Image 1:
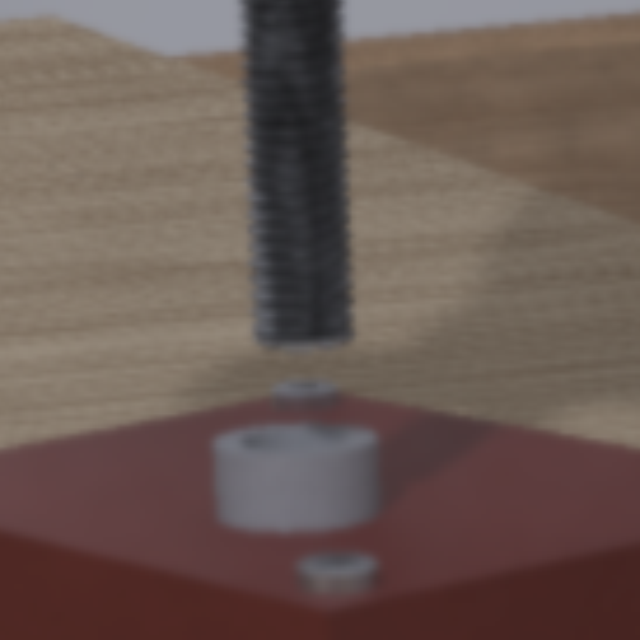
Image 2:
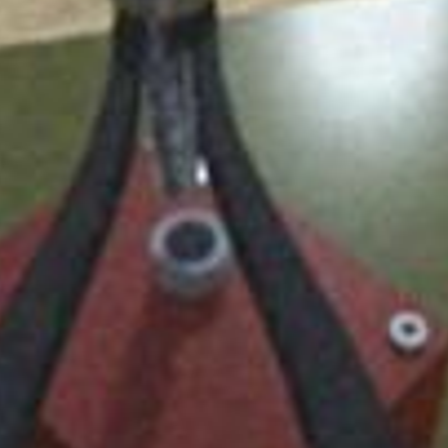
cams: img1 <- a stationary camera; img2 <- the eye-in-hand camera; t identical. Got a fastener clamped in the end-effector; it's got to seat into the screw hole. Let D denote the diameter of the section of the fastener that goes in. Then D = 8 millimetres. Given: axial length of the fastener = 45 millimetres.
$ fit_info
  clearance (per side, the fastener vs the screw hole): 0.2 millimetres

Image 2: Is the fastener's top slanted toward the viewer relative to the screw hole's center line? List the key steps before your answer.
If it were straight, the fastener would be seen about 40° from end-on
It's seen about 44° from end-on
Its top leans 44 - 40 = 4° away from the viewer, so its lower end points toward the viewer
Answer: no
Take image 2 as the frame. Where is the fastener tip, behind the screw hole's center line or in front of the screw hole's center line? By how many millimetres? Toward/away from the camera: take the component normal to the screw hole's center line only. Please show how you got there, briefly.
Image 2: lower end at (179, 181), screw hole at (190, 241)
Image 1: lower end at (303, 339), screw hole at (294, 439)
Let g be the gap along the axis, d the offset away from image 2's camera, and s the offset to the right in image 2
s ≈ -1.3 mm
In image 2 it looks 9.2 mm out along the axis: 0.6 g + 0.8 d = 9.2
In image 1 it looks 7.6 mm out along the axis: 0.98 g - 0.2 d + 0.01 s = 7.6
Solving: g = 8.8 mm, d = 4.9 mm
Answer: 4.9 mm behind
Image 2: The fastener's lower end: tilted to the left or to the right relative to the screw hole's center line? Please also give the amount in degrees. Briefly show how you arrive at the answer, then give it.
Lower end at (179, 181)
30 mm back along its center line: (166, 32)
If it were straight, that would be at (170, 42)
The difference has a component of 4.0 px to the left
At about 7.19 px/mm, that's 4.0 / 7.19 = 0.6 mm
Its top leans asin(0.6 / 30) = 1° that way, so its lower end points to the right
Answer: 1° right
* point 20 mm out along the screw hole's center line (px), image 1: (281, 186)
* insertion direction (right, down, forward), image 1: [0.09, 0.99, 0.14]
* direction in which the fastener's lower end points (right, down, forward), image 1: [0.09, 0.97, 0.22]
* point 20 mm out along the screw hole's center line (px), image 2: (186, 158)
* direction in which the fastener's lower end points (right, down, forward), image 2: [0.01, 0.78, 0.62]
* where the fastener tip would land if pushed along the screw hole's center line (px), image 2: (181, 216)
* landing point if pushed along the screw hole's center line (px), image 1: (309, 452)
